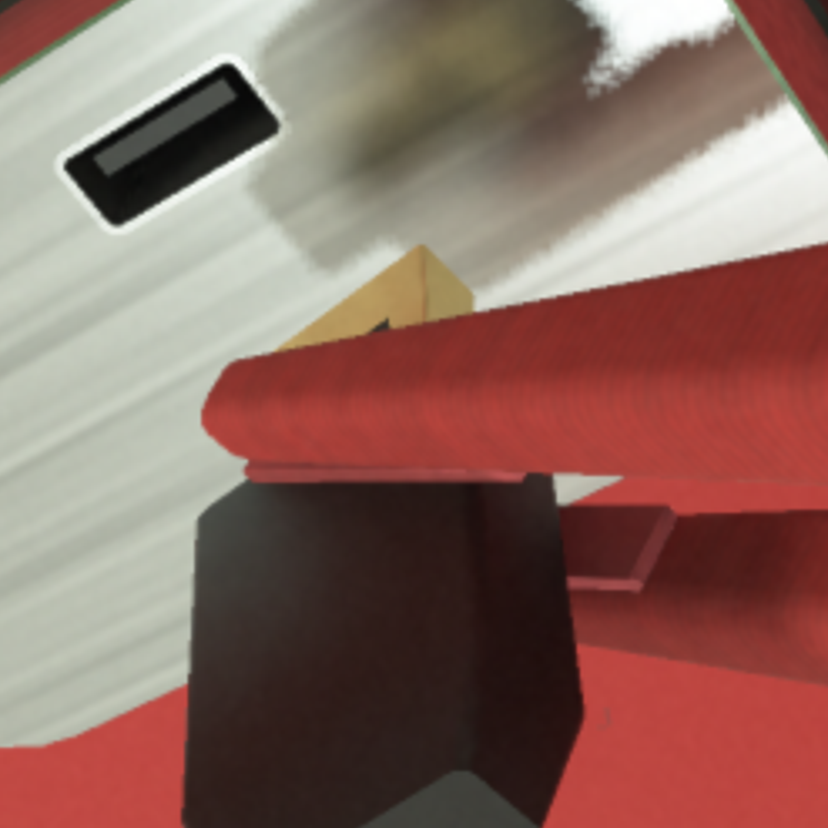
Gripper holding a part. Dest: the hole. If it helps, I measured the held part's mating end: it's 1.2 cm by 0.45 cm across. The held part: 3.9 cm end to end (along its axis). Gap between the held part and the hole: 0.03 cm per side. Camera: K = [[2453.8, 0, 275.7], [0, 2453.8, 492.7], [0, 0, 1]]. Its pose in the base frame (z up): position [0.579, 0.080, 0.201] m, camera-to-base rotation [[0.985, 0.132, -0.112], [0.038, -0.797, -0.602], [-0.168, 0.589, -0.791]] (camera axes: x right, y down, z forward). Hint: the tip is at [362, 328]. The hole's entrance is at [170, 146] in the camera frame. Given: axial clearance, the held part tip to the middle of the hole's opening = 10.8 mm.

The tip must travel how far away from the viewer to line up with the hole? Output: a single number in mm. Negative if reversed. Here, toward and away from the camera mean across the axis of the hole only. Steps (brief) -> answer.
Tip at [362, 328], hole at [170, 146]
Gap along the axis ≈ 10.8 mm
Pushed straight in, it lands at [389, 227]
Its miss has a component of 5.1 px away from the viewer
Scale that way ≈ 15.12 px/mm
Offset = 5.1 / 15.12 = 0.3 mm
Answer: -0.3
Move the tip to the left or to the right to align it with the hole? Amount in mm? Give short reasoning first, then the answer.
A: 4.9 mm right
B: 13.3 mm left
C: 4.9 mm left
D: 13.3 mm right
Tip at [362, 328], hole at [170, 146]
Gap along the axis ≈ 10.8 mm
Pushed straight in, it lands at [389, 227]
Its miss has a component of 232.9 px to the right
Scale that way ≈ 17.52 px/mm
Offset = 232.9 / 17.52 = 13.3 mm
Answer: B
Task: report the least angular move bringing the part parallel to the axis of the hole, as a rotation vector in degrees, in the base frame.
[-2, -9, 0]
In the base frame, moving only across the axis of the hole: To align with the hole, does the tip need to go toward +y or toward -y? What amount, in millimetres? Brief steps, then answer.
Move to the right ≈ -13.3 mm, along [0.97, -0.24, 0.00]
Move away from the viewer ≈ -0.3 mm, along [-0.24, -0.97, 0.00]
y: -13.3 × -0.24 + -0.3 × -0.97 = 3.5 mm
Answer: +y, 3.5 mm
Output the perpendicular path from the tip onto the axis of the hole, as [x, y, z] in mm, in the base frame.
[-12.8, 3.6, 0.0]
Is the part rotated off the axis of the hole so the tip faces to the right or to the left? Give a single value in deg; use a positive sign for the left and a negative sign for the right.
10
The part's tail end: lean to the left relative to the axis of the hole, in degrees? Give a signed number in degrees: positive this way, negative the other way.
-10
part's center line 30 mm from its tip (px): [377, 716]
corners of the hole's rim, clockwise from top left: [58, 163], [230, 57], [285, 129], [114, 230]
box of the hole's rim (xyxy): [58, 57, 285, 230]
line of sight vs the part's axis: 35 degrees
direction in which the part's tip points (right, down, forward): [0.01, -0.62, 0.78]
